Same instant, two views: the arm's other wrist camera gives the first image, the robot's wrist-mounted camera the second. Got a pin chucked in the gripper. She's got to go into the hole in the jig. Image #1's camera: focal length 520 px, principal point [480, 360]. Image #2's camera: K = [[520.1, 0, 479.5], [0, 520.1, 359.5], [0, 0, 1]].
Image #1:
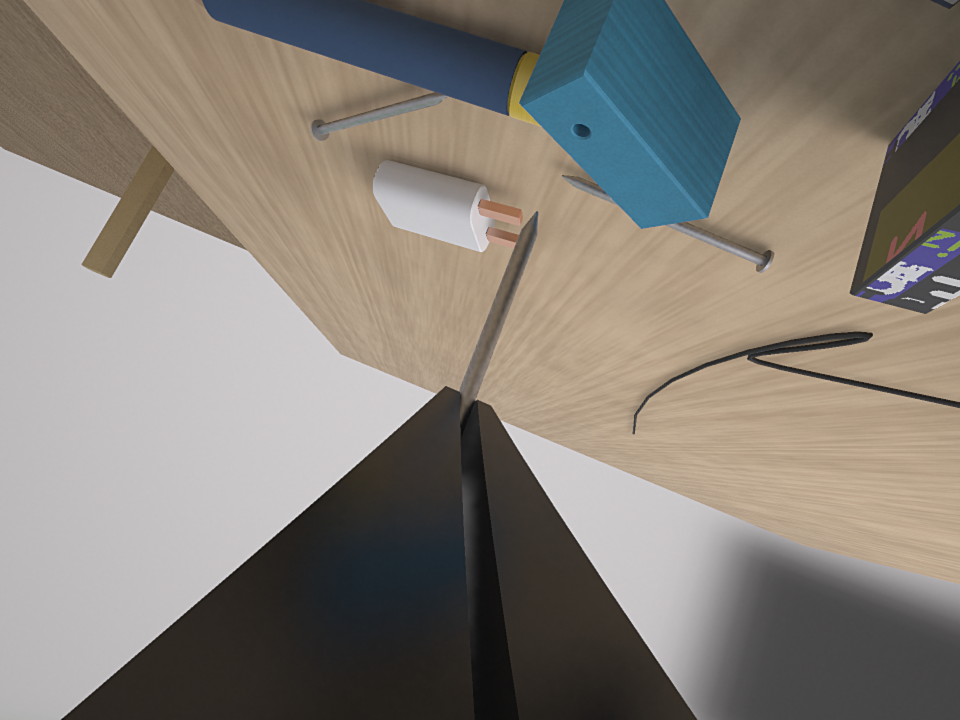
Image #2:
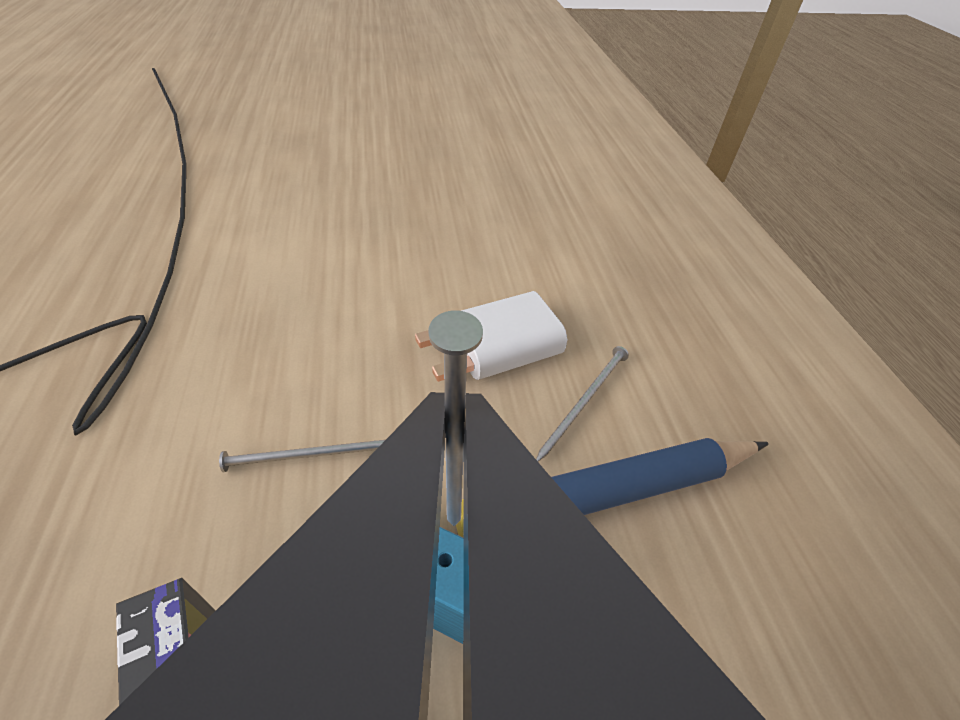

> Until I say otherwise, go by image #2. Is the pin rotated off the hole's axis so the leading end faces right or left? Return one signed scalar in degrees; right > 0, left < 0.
1
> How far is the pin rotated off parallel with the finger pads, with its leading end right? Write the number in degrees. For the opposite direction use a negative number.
1
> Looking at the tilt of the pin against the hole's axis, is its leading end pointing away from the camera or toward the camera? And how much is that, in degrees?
4° away
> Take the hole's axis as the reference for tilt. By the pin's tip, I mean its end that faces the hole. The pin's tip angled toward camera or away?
away
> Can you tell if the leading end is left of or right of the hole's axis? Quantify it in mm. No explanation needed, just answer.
2.1 mm right
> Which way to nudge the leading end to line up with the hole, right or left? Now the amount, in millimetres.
2.1 mm left
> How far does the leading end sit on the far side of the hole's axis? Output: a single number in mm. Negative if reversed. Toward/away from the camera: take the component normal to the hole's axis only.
0.8
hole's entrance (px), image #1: [580, 131]
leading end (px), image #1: [537, 211]
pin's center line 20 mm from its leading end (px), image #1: [506, 292]
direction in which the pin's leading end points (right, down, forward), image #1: [0.35, -0.90, 0.26]
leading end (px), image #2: [453, 524]
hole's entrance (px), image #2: [445, 559]
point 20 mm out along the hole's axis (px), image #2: [445, 530]
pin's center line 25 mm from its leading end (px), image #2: [454, 483]
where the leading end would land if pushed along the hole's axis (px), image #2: [452, 557]
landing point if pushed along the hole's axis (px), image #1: [571, 129]
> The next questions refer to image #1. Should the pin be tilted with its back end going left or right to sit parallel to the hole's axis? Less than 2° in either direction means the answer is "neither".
neither
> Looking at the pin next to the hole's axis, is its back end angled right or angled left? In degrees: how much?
1° right
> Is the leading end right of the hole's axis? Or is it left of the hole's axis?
left
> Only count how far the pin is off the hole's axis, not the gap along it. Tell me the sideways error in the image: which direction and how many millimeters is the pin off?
Left, 2.2 mm
